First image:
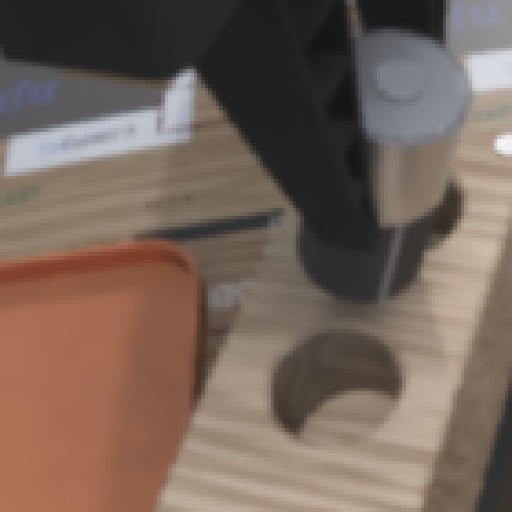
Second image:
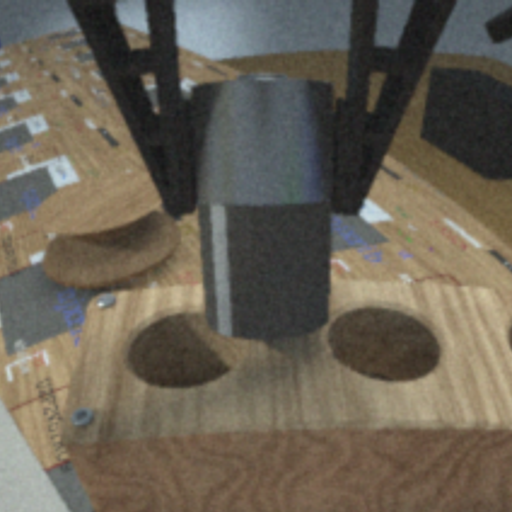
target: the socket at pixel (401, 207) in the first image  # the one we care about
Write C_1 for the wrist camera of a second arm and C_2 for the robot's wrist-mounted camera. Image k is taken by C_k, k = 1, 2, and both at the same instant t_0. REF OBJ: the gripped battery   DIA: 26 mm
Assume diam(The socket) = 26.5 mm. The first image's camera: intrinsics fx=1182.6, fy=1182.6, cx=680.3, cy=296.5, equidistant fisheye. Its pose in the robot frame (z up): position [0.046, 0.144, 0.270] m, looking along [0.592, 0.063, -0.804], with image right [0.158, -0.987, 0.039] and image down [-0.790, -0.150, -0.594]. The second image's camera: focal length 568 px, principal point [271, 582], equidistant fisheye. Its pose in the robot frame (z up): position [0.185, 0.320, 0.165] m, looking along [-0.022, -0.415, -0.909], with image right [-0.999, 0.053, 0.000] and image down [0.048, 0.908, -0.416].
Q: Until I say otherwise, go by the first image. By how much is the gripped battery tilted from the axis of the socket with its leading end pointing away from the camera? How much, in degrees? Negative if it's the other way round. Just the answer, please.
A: +9
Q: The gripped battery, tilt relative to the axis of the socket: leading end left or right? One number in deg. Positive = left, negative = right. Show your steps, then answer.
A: Leading end at [359, 249]
50 mm back along its center line: [398, 83]
If it were straight, that would be at [311, 64]
The difference has a component of 79.8 px right
At about 5.91 px/mm, that's 79.8 / 5.91 = 13.5 mm
Its rear end leans asin(13.5 / 50) = 16° that way, so its leading end points left
=> +16
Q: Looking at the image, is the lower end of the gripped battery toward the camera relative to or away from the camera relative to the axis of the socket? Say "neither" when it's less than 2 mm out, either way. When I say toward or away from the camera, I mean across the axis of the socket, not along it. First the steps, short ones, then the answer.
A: The first image: leading end at [359, 249], socket at [401, 207]
The second image: leading end at [267, 318], socket at [185, 343]
Let g be the gap along the axis, d the offset away from the first image's camera, and s the offset to the right in the first image
s ≈ -10.5 mm
In the first image it looks -6.4 mm out along the axis: 0.67 g + 0.74 d + 0.02 s = -6.4
In the second image it looks 2.8 mm out along the axis: 0.76 g - 0.23 d + 0.61 s = 2.8
Solving: g = 7.5 mm, d = -15.2 mm
=> Toward
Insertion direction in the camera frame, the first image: [-0.04, 0.59, 0.80]
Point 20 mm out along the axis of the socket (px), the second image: [174, 271]
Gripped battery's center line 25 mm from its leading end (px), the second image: [264, 203]
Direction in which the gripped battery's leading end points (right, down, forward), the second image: [0.02, 0.67, 0.74]
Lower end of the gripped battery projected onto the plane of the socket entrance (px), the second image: [267, 344]
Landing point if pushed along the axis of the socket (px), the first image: [366, 272]
